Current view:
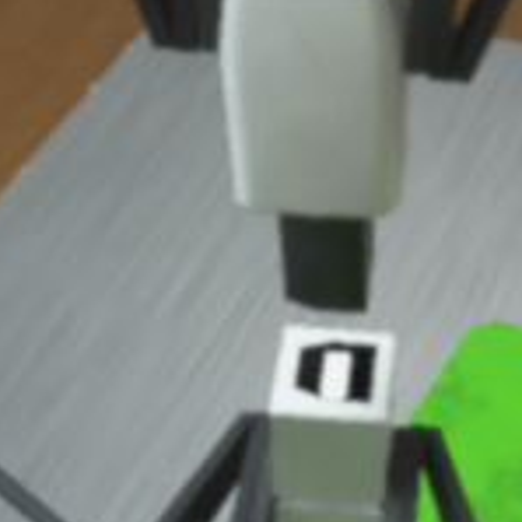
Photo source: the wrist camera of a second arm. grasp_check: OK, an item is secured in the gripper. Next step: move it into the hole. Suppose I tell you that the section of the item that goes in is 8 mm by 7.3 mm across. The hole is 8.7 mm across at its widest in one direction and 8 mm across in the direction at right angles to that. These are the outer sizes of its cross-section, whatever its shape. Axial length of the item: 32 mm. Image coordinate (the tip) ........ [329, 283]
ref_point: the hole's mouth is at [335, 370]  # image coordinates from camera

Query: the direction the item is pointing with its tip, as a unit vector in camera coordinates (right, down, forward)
[-0.04, 0.67, 0.74]
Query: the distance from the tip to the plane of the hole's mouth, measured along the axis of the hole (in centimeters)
1.54 cm
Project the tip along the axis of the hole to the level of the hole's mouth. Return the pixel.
[329, 403]
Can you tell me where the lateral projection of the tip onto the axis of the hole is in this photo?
[336, 250]
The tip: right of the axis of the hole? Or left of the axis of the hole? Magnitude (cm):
Left, 0.06 cm
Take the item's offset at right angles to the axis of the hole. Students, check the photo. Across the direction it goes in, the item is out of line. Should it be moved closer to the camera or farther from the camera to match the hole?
Farther
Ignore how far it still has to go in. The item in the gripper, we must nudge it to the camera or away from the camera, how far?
Away from the camera, 4.5 mm.
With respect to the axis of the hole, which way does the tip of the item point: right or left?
Right
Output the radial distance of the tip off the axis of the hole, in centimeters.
0.46 cm
